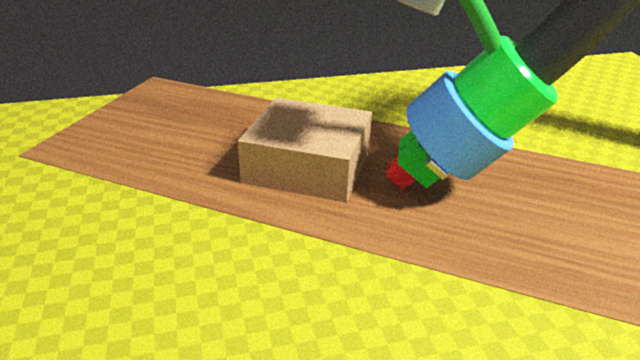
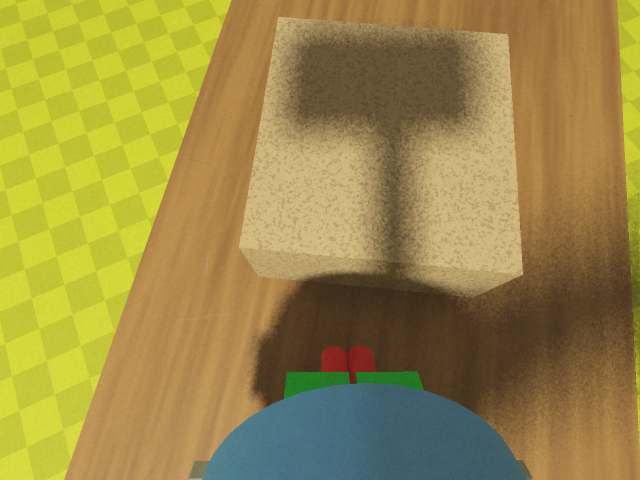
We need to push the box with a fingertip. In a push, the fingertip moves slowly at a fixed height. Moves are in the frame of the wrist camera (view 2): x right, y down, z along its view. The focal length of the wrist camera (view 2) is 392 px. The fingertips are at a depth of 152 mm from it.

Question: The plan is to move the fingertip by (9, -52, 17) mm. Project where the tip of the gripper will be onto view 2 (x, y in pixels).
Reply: (365, 236)

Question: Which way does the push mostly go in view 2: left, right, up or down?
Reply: up

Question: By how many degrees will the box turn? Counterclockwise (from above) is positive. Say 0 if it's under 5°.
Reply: 0

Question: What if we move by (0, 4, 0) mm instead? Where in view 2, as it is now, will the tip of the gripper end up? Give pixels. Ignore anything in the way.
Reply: (346, 379)
